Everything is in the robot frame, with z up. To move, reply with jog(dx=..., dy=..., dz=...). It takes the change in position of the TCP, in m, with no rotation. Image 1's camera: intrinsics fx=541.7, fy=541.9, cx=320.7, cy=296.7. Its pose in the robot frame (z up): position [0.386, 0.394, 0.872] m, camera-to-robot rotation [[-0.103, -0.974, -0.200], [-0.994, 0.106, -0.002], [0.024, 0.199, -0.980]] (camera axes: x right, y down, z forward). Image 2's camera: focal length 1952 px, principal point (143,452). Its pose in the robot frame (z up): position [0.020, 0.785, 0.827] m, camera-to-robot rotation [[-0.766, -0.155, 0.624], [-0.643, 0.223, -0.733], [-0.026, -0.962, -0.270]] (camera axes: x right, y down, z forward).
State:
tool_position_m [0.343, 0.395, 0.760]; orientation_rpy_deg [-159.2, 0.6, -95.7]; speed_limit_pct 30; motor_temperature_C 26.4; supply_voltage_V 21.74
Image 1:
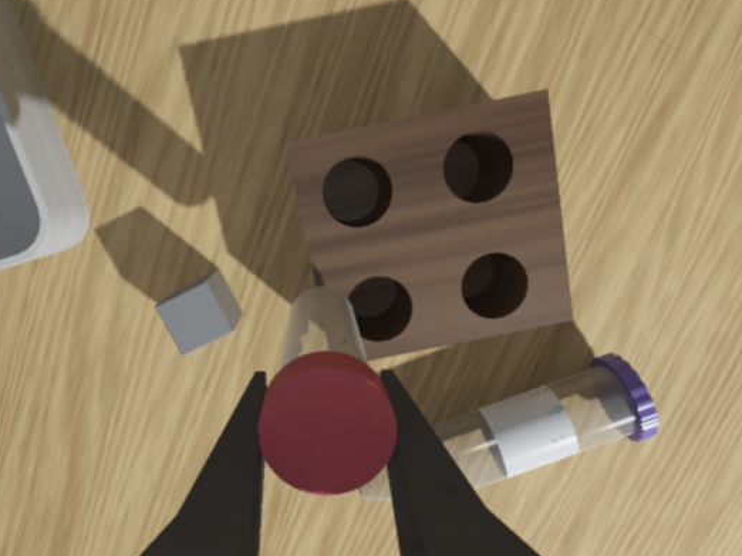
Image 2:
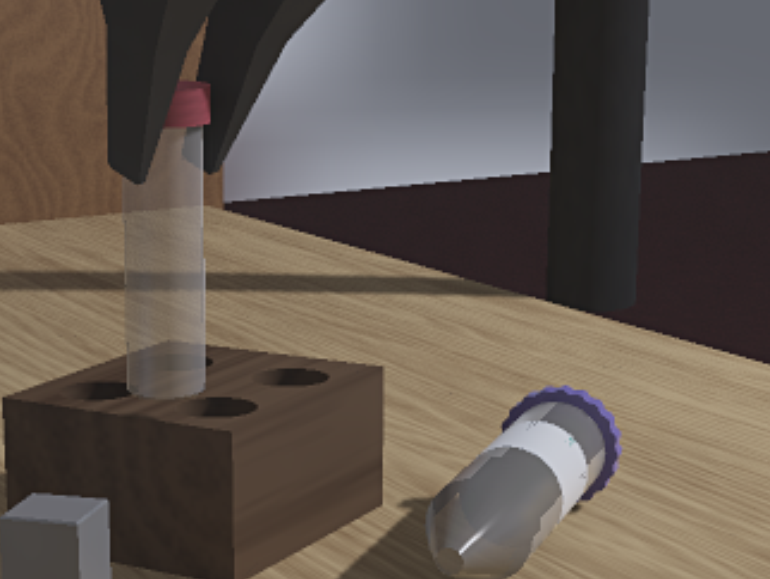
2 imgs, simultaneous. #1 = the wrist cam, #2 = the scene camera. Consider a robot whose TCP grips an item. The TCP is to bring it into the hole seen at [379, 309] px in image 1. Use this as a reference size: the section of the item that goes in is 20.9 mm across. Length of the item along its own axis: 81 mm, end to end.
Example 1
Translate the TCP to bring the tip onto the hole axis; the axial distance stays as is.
jog(dx=-0.001, dy=-0.020, dz=0.000)

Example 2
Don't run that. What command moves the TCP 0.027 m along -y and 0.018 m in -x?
jog(dx=-0.018, dy=-0.027, dz=0.000)
